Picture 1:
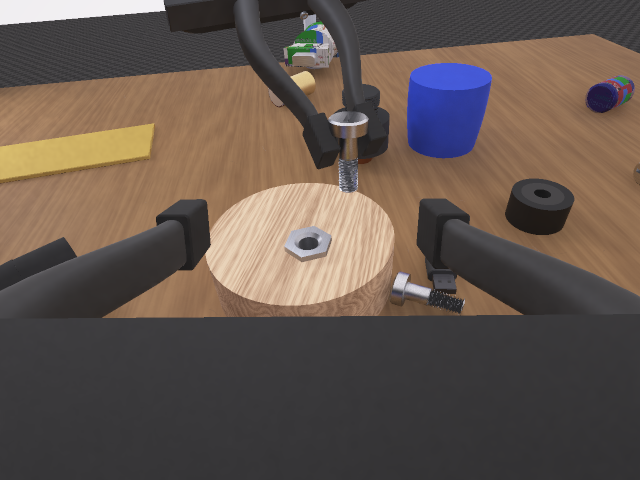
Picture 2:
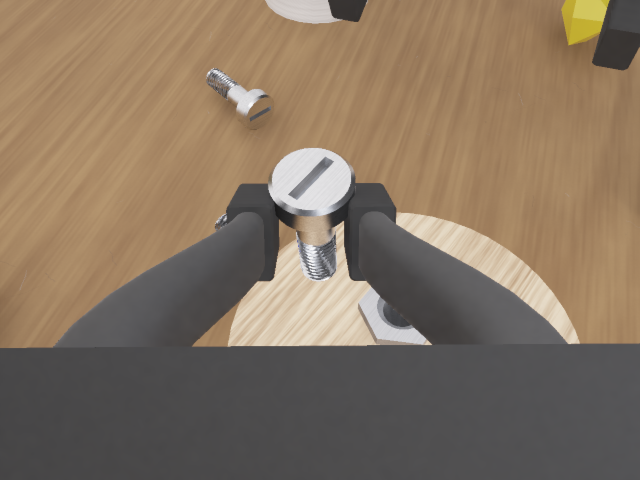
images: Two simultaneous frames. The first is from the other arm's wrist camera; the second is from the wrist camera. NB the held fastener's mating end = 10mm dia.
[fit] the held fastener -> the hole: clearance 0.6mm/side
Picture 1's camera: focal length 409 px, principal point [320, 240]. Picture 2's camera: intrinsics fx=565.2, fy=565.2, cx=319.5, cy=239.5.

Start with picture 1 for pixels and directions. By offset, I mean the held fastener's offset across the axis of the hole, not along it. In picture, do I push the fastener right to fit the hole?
No

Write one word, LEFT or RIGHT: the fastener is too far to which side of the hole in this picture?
RIGHT

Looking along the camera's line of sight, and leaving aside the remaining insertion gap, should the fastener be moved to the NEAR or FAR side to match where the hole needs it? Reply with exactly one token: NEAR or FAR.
NEAR

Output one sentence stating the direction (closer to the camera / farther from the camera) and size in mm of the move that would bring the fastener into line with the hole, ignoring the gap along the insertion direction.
Move it 11.4 mm closer to the camera.

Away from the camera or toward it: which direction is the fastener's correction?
Toward the camera.

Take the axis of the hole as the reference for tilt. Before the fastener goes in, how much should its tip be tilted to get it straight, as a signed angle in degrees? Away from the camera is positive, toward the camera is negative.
+5°
